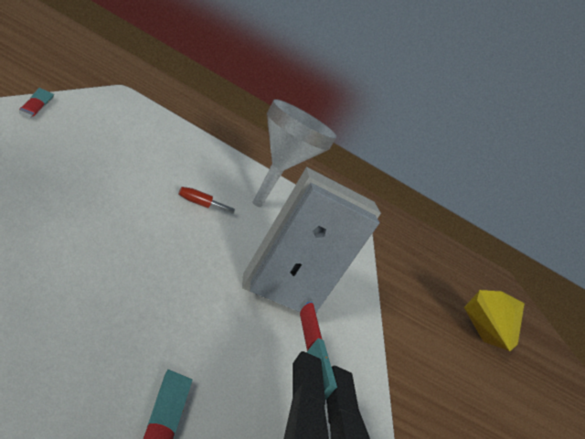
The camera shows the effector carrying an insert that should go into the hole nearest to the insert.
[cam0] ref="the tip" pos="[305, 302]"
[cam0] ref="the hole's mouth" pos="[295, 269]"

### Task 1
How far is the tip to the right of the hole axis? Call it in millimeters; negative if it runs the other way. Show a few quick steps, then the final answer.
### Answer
Tip at [305, 302], hole at [295, 269]
Gap along the axis ≈ 25.3 mm
Pushed straight in, it lands at [300, 272]
Its miss has a component of 4.9 px right
Scale that way ≈ 1.96 px/mm
Offset = 4.9 / 1.96 = 2.5 mm
Answer: 2.5

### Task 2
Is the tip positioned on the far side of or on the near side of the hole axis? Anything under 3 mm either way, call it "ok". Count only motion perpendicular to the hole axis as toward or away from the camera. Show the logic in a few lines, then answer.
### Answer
Tip at [305, 302], hole at [295, 269]
Gap along the axis ≈ 25.3 mm
Pushed straight in, it lands at [300, 272]
Its miss has a component of 3.8 px to the far side
Scale that way ≈ 1.65 px/mm
Offset = 3.8 / 1.65 = 2.3 mm
Answer: ok

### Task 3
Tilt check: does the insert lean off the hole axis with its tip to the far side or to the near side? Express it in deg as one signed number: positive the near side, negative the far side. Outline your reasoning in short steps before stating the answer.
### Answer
If it were straight, the insert would be seen about 37° from end-on
It's seen about 41° from end-on
Its tail end leans 41 - 37 = 4° to the far side, so its tip points to the near side
Answer: 4

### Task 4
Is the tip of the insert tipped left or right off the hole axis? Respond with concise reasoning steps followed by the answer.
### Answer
Tip at [305, 302]
50 mm back along its center line: [325, 393]
If it were straight, that would be at [317, 388]
The difference has a component of 7.1 px right
At about 2.79 px/mm, that's 7.1 / 2.79 = 2.5 mm
Its tail end leans asin(2.5 / 50) = 3° that way, so its tip points left
Answer: Left

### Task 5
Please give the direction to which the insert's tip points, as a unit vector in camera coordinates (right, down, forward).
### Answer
[-0.12, -0.49, 0.86]
